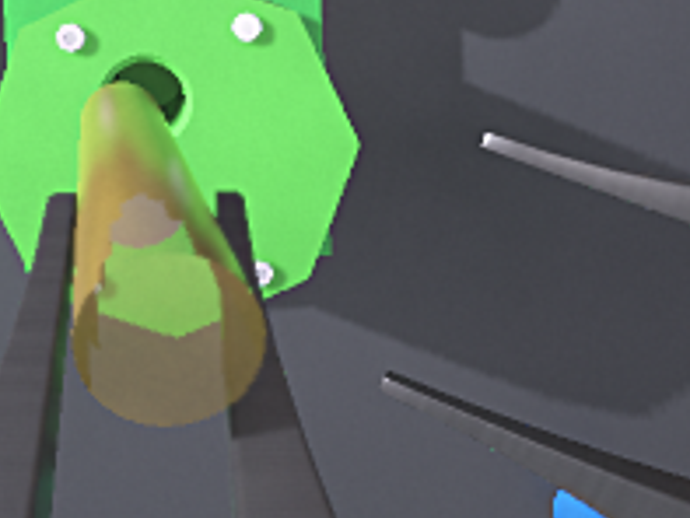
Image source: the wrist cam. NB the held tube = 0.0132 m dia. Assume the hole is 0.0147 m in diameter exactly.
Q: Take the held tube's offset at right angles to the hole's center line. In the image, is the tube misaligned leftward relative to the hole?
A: Yes
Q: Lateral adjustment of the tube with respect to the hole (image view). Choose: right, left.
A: Right
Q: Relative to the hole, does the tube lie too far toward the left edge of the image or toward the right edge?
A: It lies too far toward the left edge.
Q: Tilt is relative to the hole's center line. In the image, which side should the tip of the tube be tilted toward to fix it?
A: Right
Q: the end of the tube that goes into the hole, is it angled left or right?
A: left
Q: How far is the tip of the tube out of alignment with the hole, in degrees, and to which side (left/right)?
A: 5 degrees, left
